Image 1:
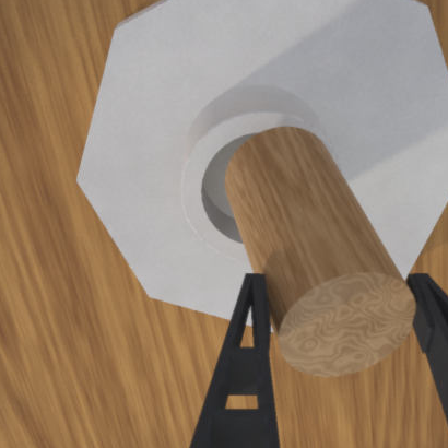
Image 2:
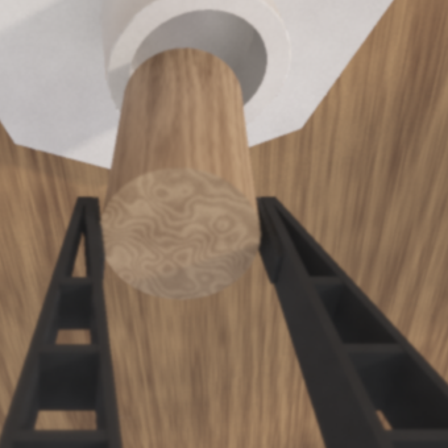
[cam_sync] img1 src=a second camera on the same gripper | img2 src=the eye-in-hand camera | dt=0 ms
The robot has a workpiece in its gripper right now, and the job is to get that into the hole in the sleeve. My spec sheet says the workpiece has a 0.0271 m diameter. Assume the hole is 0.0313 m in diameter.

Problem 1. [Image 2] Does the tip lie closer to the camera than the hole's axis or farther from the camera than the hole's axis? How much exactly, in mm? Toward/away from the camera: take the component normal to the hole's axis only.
farther, 4 mm
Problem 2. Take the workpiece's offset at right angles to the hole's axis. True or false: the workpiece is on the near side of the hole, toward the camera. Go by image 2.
False
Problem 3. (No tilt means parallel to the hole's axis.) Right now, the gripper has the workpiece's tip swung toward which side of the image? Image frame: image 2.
Right
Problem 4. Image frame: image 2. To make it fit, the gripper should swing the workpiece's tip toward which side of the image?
Left
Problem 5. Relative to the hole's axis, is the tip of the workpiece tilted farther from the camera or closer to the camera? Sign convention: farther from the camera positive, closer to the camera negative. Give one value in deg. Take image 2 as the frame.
13.2
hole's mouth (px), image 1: (261, 191)
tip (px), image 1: (278, 176)
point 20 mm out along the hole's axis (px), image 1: (267, 223)
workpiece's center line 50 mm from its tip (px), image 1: (339, 309)
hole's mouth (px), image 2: (197, 71)
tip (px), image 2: (181, 104)
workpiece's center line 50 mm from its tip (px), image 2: (178, 220)
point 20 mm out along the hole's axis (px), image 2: (211, 124)
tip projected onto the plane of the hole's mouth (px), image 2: (179, 93)
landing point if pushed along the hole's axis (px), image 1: (276, 169)
